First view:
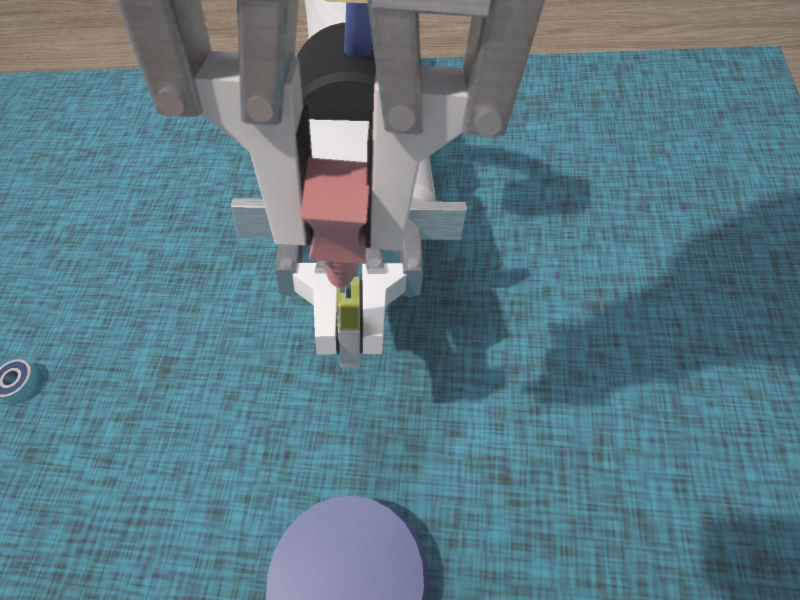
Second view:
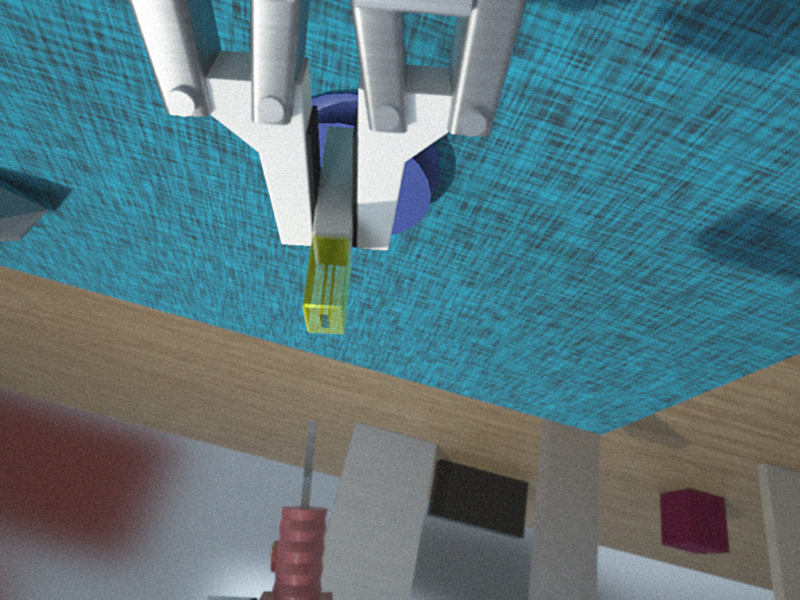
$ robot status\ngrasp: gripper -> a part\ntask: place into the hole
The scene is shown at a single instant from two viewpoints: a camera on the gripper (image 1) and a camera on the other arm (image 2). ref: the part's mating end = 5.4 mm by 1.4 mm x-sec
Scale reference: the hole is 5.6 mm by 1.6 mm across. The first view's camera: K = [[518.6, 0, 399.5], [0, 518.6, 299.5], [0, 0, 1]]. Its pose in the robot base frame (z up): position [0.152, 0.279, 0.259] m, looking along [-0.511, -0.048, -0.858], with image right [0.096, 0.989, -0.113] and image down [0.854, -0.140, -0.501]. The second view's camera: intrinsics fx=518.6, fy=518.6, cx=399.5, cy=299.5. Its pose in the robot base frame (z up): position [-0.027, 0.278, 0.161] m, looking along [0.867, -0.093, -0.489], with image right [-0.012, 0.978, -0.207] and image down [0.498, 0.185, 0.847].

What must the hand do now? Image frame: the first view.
Tilt the part's rear end 10° away from the viewer, pivoting on its tip. Turn it 4° anticlockwise, as seen from its rear end. Shift the part 1.4 mm to the right and 8.7 mm away from the viewer. Then guide it straight in.
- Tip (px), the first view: [343, 284]
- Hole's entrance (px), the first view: [348, 291]
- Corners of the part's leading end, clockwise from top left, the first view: [341, 275], [346, 276], [345, 293], [340, 293]
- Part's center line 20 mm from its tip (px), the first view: [341, 253]
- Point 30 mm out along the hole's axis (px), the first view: [346, 233]
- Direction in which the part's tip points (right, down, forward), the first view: [-0.07, 0.36, 0.93]
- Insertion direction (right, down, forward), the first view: [-0.07, 0.52, 0.85]
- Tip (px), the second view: [312, 422]
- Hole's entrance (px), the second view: [324, 321]
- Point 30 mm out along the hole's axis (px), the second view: [306, 481]
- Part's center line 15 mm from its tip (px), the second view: [305, 506]
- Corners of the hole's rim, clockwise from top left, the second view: [319, 314], [327, 314], [329, 328], [321, 327]
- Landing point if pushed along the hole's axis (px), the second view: [321, 340]
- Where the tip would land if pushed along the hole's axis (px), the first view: [344, 314]
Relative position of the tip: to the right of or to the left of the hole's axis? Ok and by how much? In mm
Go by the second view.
0.1 mm left
